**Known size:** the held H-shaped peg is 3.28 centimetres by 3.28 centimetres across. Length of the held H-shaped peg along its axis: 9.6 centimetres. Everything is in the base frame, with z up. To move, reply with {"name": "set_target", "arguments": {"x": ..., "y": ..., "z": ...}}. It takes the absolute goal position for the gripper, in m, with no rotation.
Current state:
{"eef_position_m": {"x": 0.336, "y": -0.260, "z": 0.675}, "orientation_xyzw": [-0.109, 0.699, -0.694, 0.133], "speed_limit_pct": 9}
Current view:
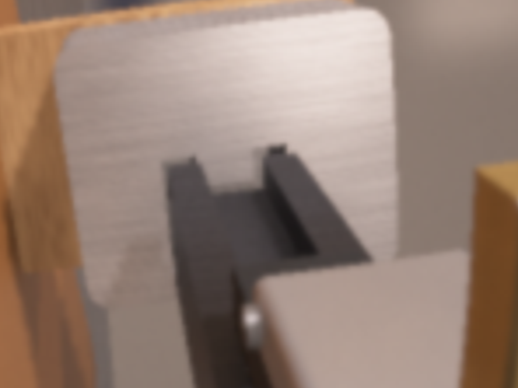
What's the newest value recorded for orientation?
[-0.109, 0.699, -0.694, 0.133]
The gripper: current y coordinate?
-0.260 m
